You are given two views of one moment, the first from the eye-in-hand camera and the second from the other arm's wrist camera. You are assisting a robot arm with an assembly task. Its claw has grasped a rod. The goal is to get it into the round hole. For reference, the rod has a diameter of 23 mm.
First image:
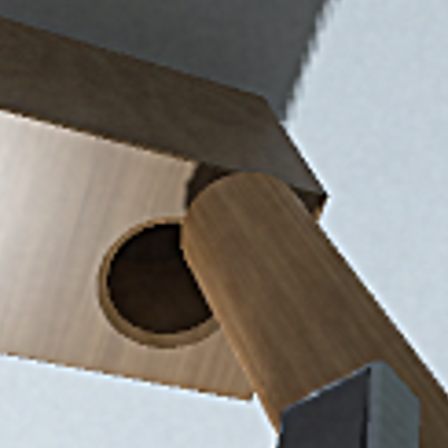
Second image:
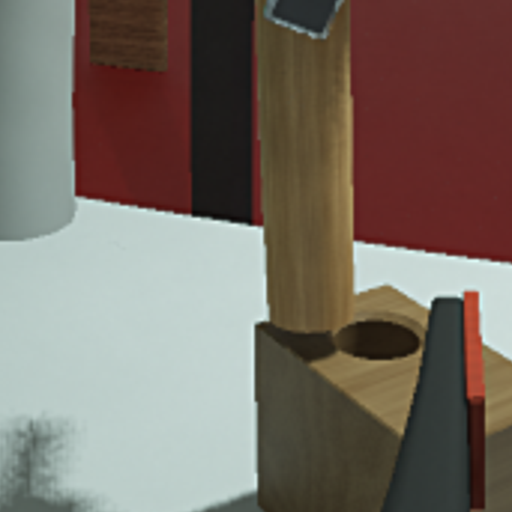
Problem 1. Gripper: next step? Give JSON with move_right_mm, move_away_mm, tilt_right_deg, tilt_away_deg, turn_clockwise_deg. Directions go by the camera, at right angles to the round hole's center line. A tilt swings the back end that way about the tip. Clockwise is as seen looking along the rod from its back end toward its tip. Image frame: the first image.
{"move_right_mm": -15.8, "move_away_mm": 8.6, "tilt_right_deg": -4, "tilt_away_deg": -3, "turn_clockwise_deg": 0}
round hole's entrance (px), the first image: (171, 284)
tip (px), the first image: (244, 231)
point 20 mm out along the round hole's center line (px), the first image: (186, 333)
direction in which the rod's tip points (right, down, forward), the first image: [-0.36, -0.46, 0.81]
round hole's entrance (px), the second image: (377, 334)
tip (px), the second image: (311, 313)
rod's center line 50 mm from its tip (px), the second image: (305, 131)
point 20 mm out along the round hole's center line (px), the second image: (380, 268)
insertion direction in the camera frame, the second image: [-0.05, 0.95, 0.30]
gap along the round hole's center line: 7.7 mm
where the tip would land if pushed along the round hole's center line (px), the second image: (311, 338)
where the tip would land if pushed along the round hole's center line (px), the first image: (236, 215)
